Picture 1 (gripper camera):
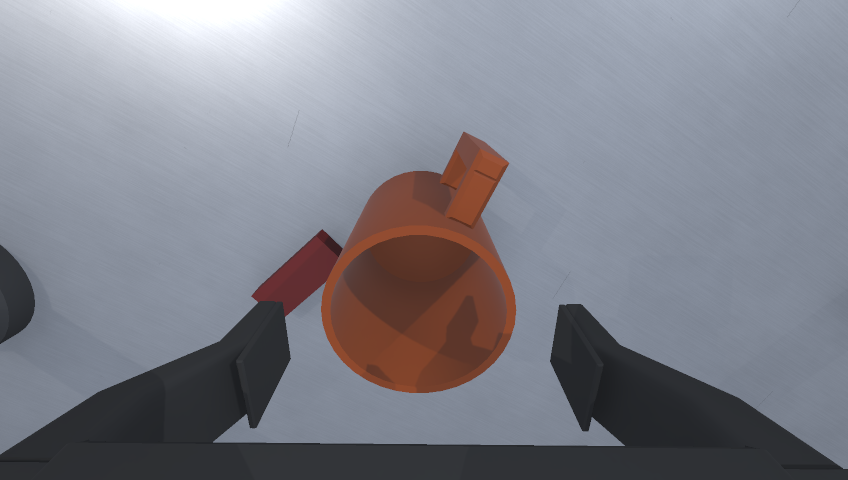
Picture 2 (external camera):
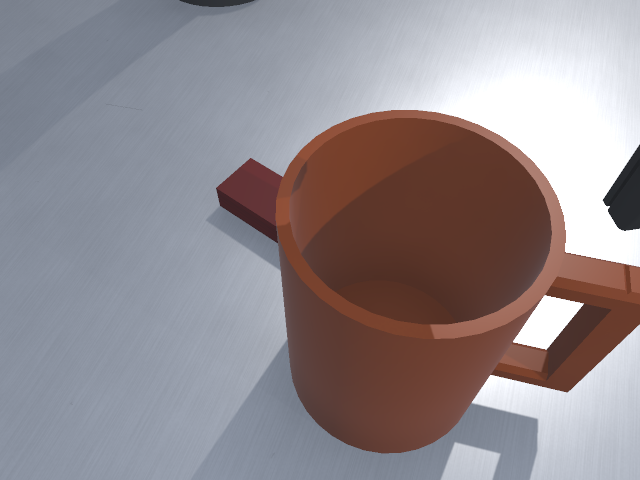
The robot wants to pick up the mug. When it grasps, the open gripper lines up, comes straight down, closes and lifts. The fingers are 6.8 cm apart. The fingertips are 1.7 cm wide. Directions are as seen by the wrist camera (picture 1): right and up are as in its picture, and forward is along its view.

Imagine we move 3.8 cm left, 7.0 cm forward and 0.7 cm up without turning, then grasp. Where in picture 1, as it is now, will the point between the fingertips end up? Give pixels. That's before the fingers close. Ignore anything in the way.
(334, 277)

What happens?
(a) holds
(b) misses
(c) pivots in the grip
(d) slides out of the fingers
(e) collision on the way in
a
